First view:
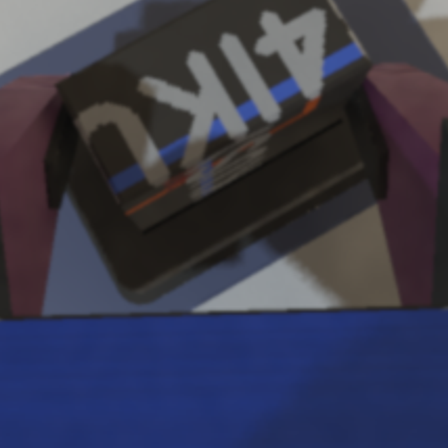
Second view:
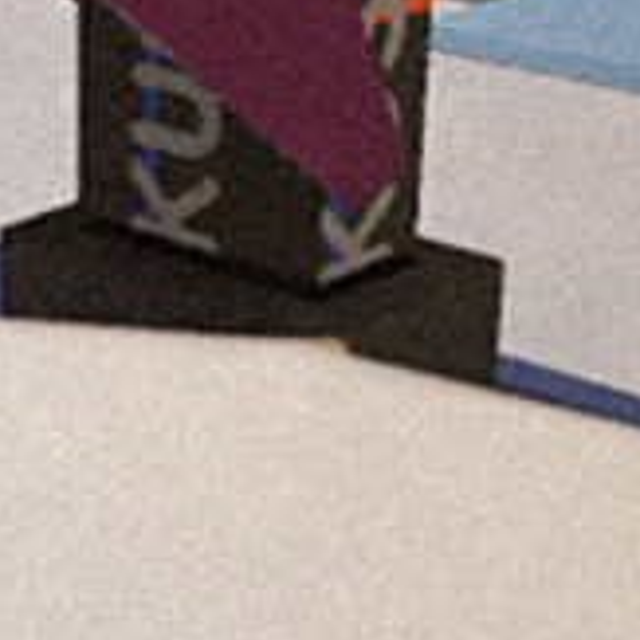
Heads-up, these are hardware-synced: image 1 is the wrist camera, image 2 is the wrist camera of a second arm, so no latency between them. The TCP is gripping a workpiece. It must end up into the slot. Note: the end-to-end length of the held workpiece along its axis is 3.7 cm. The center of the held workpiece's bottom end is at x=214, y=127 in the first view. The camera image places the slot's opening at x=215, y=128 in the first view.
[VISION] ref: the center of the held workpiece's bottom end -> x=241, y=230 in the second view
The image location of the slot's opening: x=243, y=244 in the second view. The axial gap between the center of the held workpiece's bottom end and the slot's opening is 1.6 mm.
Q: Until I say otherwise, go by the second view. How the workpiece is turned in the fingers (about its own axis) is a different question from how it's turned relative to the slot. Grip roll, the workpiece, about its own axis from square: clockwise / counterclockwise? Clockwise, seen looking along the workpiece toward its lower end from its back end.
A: Counterclockwise
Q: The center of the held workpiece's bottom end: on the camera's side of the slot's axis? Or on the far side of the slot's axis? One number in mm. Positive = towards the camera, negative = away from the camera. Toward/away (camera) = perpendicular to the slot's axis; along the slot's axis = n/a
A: -0.1
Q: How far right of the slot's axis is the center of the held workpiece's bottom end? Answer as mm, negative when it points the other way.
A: -0.3
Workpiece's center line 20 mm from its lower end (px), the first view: x=213, y=101
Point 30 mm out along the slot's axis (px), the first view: x=214, y=87
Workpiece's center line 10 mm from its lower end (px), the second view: x=244, y=146
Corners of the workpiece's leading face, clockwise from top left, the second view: x=84, y=213, x=175, y=181, x=408, y=247, x=318, y=285
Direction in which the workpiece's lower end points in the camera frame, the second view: [0.03, 0.92, 0.38]
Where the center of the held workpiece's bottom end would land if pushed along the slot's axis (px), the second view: x=241, y=243
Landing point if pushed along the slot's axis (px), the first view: x=214, y=129
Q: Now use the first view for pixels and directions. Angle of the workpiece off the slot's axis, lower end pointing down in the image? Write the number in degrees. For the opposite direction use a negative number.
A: 0
